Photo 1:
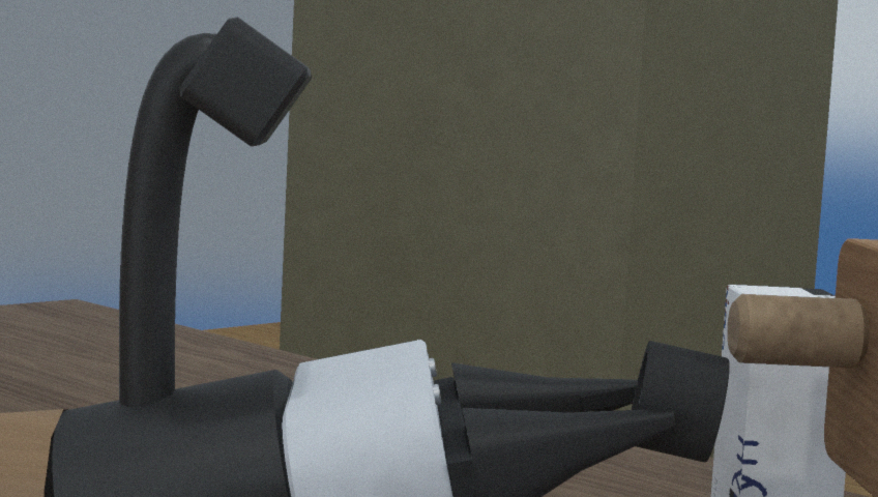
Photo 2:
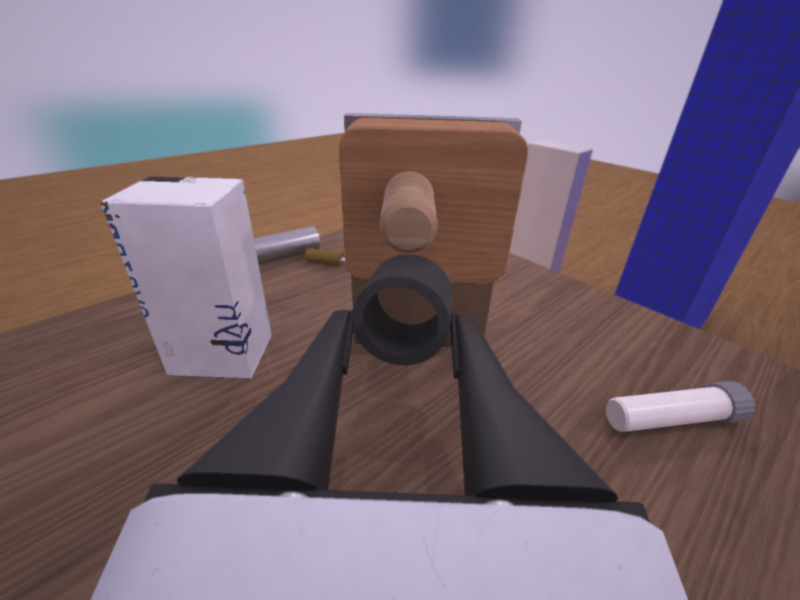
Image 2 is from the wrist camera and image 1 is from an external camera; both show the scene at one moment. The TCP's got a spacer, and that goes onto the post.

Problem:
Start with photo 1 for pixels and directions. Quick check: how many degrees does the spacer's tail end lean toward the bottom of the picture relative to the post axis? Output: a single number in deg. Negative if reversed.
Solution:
-10.1
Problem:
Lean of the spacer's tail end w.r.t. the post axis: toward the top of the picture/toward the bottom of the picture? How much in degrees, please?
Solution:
10.1° up
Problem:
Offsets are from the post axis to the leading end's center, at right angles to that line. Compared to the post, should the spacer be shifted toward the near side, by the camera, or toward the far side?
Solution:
Toward the near side, 2.6 mm.
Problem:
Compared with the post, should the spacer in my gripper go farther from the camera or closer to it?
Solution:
It should go closer to the camera.
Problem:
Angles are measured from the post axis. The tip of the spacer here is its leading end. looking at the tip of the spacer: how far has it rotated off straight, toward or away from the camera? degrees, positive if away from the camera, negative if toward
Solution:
-6.4°
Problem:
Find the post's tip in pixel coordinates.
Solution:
x=733, y=327
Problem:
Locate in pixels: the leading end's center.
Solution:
x=716, y=410
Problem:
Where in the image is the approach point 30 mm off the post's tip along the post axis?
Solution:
x=616, y=322
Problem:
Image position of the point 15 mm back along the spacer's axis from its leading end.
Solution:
x=659, y=397
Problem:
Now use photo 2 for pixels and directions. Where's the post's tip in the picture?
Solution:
x=408, y=229
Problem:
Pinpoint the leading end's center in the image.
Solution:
x=409, y=294
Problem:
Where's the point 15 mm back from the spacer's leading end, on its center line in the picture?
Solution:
x=402, y=314
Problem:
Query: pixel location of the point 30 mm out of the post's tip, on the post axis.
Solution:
x=407, y=279
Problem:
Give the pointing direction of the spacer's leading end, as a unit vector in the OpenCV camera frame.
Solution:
[0.16, -0.40, 0.90]
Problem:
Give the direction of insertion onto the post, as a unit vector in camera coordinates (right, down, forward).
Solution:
[0.03, -0.54, 0.84]
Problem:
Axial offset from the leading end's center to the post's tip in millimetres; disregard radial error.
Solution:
2.9 mm
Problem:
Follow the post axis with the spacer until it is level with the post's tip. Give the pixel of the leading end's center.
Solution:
x=410, y=290
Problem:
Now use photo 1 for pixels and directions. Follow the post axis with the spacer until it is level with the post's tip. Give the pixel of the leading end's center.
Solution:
x=728, y=410
